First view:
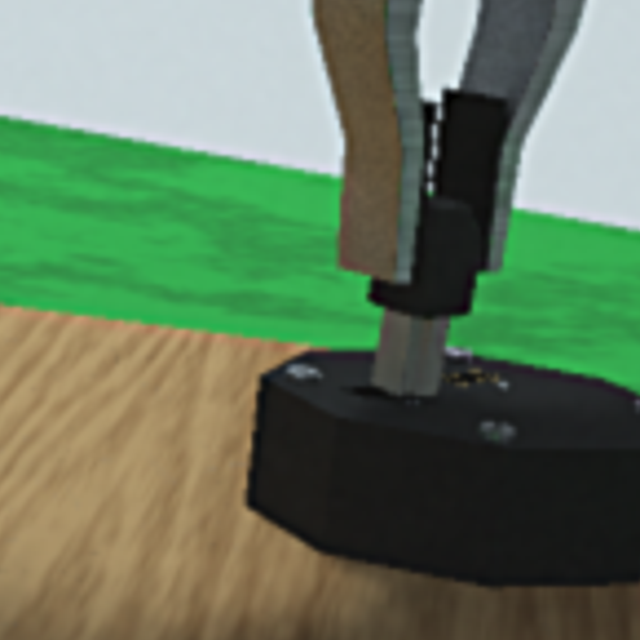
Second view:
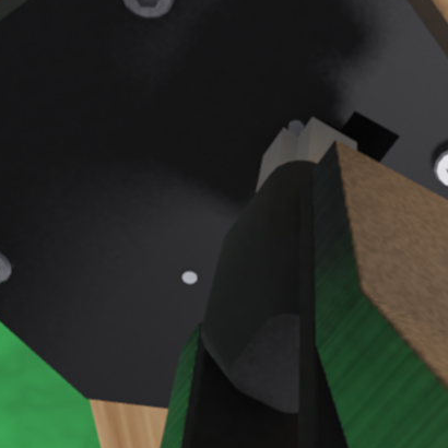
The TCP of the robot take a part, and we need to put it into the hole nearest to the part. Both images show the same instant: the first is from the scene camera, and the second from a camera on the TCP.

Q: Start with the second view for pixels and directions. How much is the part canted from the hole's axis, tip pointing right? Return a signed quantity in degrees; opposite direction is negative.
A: +3
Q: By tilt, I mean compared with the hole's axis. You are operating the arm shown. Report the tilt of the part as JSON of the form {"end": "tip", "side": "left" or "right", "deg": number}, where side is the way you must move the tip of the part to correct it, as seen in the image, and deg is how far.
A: {"end": "tip", "side": "left", "deg": 3}
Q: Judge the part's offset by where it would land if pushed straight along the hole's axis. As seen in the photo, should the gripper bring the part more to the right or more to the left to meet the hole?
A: It should bring it more to the right.
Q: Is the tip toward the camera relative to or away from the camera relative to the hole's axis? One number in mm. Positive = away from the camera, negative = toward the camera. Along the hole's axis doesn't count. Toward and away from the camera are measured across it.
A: -0.5
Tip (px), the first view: (404, 388)
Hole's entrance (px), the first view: (374, 391)
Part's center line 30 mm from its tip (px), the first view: (432, 227)
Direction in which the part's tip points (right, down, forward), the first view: [-0.15, 0.97, 0.20]
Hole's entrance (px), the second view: (351, 157)
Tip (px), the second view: (310, 161)
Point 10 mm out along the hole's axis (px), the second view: (355, 202)
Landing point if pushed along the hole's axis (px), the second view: (310, 155)
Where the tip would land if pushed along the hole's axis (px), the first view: (403, 395)
